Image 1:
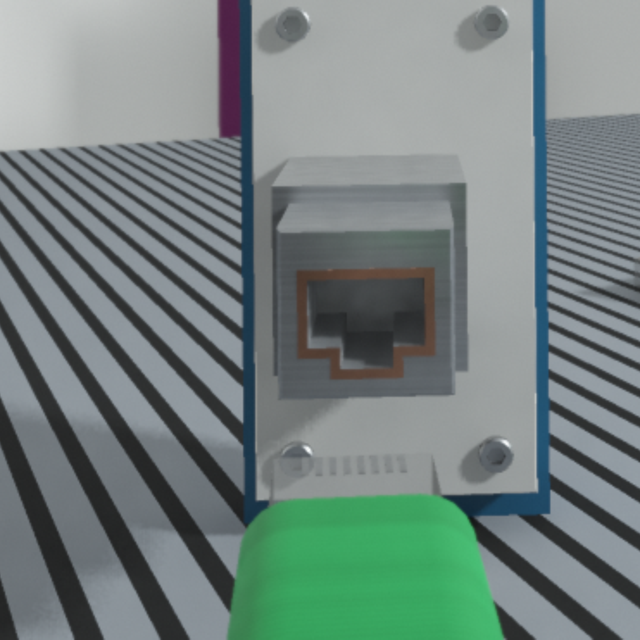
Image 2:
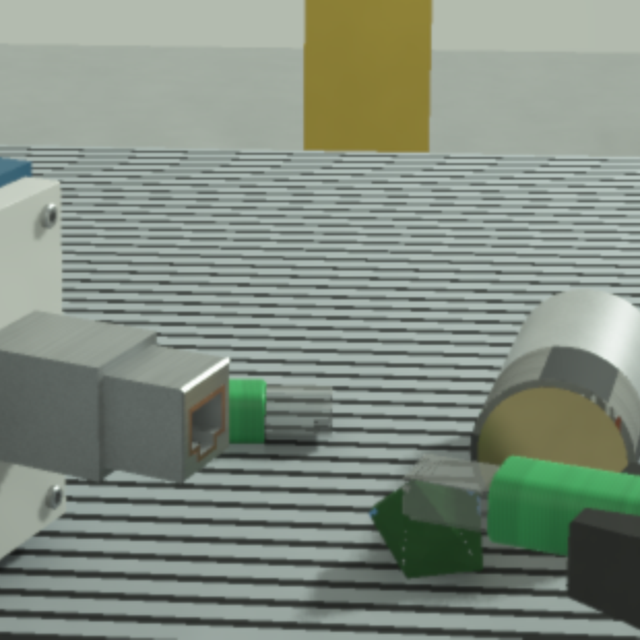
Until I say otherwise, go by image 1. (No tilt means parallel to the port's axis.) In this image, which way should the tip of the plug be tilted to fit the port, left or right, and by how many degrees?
Right, 3 degrees
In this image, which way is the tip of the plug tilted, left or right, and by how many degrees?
Left, 3 degrees
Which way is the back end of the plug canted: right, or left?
It's canted right.
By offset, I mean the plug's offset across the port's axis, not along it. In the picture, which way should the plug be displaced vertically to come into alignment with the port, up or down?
Up
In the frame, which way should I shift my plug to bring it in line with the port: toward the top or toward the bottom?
top
